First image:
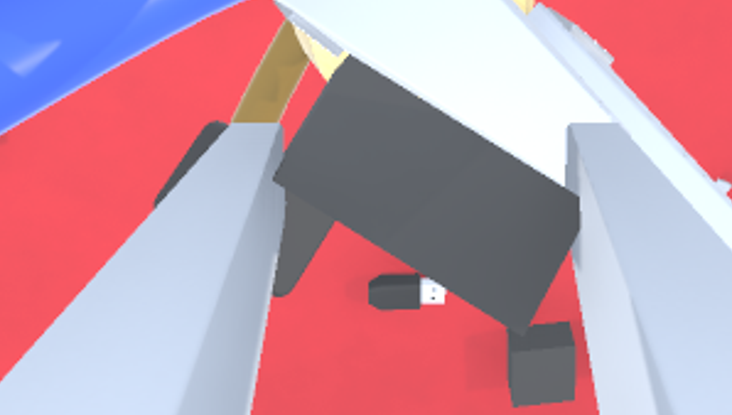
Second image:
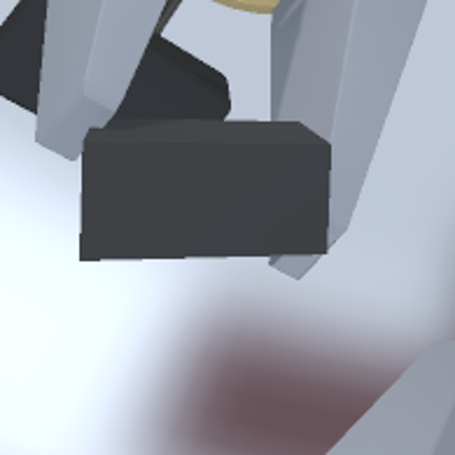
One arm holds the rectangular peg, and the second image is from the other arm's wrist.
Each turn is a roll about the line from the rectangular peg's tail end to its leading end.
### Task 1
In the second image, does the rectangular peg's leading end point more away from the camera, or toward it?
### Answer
toward

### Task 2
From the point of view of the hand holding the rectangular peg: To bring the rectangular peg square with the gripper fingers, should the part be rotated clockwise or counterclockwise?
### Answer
counterclockwise

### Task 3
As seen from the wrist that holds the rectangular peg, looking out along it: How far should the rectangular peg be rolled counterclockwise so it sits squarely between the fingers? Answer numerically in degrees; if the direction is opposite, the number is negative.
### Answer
31

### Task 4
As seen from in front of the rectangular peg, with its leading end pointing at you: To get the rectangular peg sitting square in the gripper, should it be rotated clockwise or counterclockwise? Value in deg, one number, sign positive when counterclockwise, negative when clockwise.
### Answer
-31

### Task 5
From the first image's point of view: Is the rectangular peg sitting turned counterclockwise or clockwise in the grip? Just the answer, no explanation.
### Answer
clockwise
